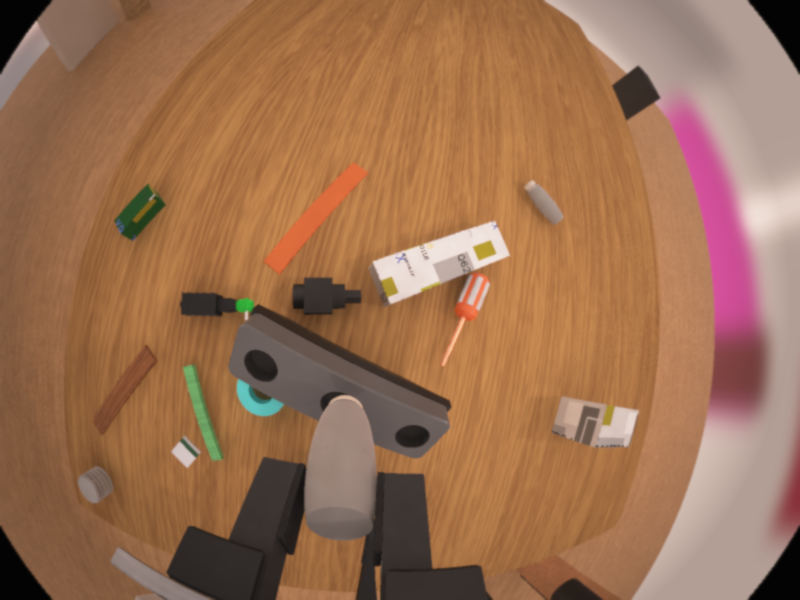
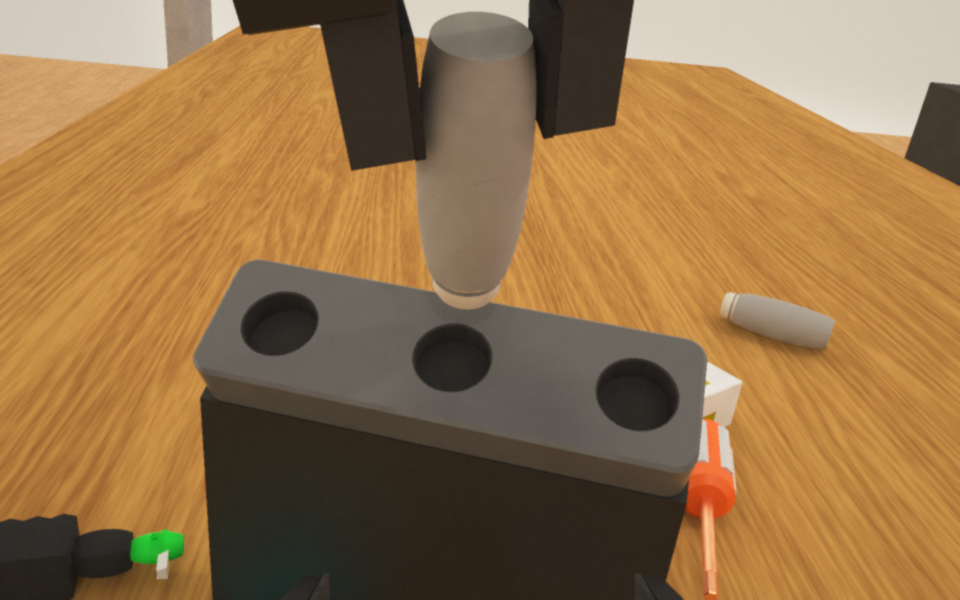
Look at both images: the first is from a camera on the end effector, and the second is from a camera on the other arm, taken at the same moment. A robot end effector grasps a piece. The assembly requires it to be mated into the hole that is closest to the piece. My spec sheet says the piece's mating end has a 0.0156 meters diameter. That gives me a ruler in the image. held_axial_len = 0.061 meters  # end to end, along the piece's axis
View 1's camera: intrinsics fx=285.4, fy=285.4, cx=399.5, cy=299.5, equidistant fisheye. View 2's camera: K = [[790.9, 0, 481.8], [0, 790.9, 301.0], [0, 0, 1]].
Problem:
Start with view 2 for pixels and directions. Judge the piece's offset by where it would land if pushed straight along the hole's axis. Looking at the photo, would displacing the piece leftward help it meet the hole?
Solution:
Yes
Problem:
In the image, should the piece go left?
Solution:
Yes
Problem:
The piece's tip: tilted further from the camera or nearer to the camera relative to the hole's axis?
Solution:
Nearer
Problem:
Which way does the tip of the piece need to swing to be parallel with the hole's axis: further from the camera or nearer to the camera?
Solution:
Further
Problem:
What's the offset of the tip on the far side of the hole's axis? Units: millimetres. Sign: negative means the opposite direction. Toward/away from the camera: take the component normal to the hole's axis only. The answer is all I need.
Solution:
10.7
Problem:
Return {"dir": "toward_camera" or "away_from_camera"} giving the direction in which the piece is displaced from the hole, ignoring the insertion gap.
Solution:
{"dir": "away_from_camera"}
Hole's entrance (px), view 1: (338,406)
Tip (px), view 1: (345,408)
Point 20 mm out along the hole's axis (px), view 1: (330,434)
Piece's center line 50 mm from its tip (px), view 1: (340,495)
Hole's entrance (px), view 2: (452,356)
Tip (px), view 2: (466,288)
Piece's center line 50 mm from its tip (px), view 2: (478,92)
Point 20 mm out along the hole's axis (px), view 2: (447,307)
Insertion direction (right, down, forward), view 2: [0.02, 0.58, 0.82]
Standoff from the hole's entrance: 12.0 mm
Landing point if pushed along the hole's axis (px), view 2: (467,317)
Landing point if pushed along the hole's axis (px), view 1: (349,391)
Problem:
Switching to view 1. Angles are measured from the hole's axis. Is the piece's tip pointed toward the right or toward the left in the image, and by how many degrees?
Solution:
Toward the left, 4.3°
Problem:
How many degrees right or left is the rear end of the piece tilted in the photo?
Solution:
4.3° right.
